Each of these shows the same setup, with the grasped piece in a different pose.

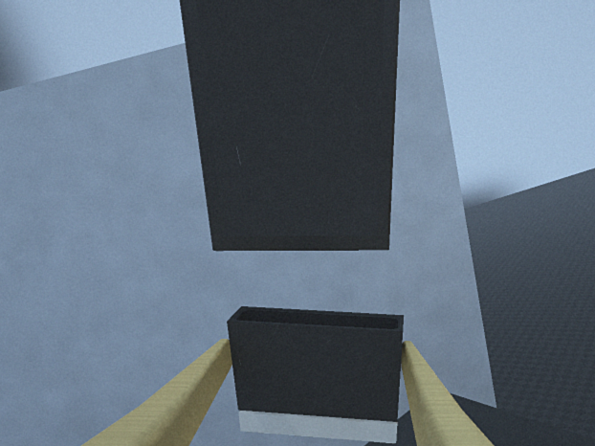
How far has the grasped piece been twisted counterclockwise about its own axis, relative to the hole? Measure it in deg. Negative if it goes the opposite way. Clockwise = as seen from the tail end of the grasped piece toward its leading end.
11.1
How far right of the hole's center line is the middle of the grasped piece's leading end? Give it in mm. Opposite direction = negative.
-4
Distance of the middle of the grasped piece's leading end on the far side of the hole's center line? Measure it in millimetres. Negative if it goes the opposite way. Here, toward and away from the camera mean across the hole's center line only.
-6

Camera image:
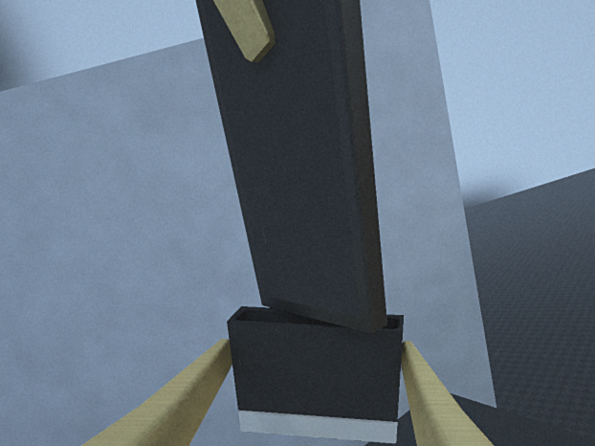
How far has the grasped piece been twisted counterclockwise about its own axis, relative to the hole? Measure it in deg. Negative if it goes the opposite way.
-33.9
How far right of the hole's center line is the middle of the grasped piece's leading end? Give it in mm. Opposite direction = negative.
1
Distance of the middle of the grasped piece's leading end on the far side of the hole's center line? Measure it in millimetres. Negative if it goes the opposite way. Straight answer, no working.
-3
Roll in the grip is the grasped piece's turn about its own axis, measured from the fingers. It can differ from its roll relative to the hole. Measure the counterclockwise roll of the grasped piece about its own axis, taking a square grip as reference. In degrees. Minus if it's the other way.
0.0

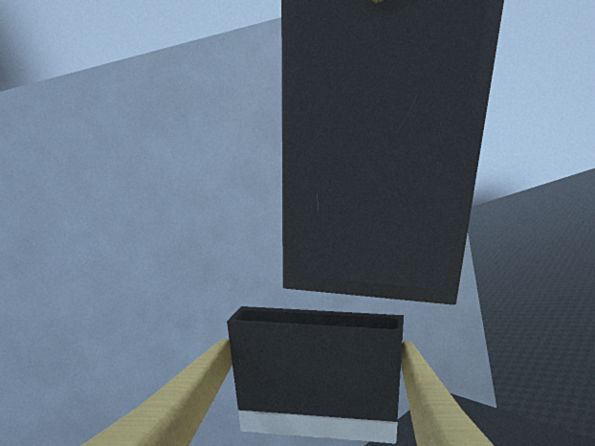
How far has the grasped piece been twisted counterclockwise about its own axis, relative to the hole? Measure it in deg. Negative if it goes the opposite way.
0.0
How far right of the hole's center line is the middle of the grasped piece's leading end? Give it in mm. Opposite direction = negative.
19
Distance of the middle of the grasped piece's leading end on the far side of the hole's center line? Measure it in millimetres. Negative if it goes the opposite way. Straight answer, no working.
-14

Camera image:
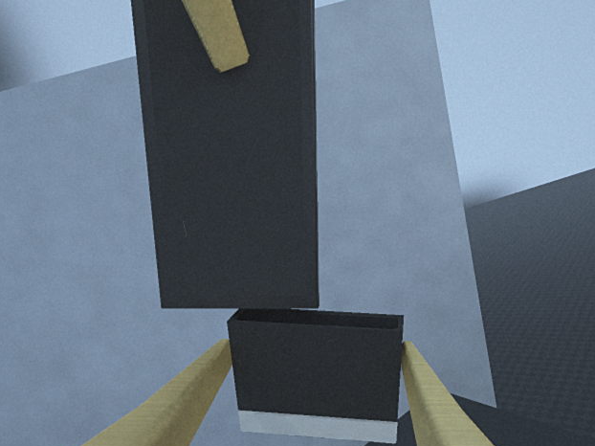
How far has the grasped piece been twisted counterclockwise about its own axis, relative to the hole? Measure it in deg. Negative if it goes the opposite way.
8.1
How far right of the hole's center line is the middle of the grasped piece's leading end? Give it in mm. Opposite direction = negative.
-29
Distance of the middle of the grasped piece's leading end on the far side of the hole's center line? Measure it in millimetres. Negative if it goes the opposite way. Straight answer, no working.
9
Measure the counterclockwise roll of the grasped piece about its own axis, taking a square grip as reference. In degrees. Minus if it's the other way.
-22.2

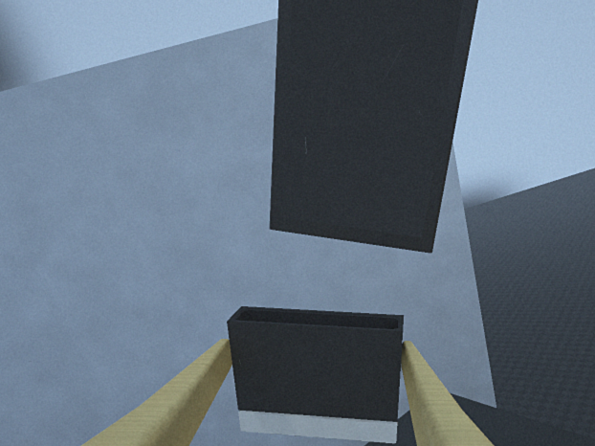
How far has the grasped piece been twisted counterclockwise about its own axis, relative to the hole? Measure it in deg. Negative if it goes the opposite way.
-1.1
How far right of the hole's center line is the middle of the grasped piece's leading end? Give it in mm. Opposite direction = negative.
13
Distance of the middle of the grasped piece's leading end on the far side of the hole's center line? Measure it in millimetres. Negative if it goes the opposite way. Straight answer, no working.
3

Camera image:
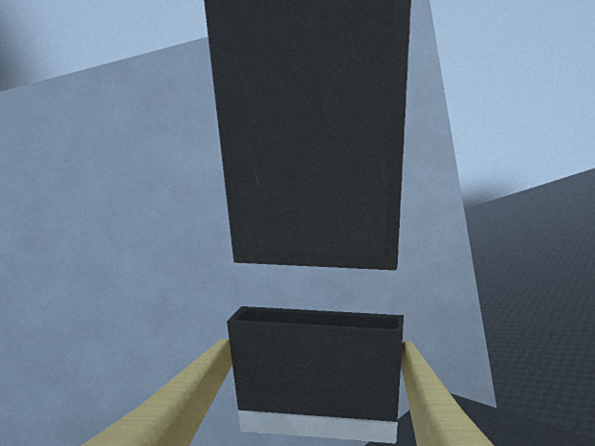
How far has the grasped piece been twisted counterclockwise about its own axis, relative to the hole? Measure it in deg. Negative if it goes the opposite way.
0.0
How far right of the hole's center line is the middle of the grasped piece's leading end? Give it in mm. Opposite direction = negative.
0
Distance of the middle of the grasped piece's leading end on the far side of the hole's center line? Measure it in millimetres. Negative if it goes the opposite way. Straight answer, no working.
0

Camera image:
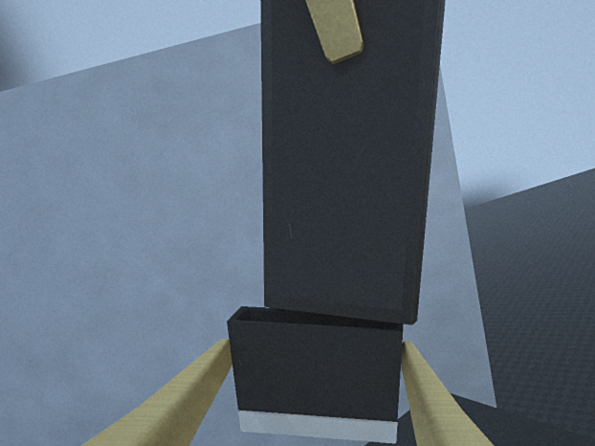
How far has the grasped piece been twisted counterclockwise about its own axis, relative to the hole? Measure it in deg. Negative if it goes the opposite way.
-12.3
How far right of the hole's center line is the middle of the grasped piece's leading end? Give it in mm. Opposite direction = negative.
8
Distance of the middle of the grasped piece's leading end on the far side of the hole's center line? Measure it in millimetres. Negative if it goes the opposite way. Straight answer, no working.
-3
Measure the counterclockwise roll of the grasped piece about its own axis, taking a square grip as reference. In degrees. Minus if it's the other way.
-12.3

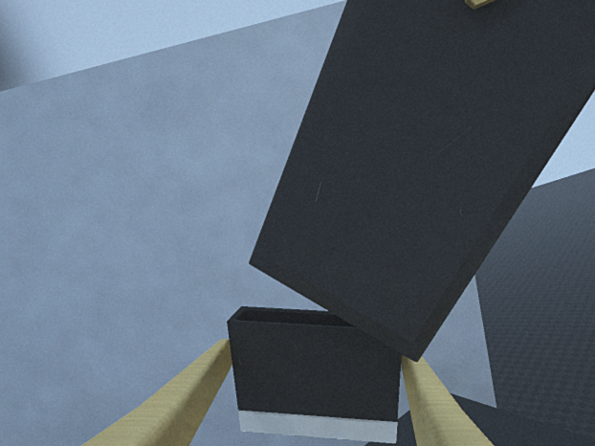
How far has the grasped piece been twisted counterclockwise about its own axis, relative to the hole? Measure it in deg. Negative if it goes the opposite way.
-9.6
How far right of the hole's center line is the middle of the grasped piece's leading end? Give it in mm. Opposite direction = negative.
6
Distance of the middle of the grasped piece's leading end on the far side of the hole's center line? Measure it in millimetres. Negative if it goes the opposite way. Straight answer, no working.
-32
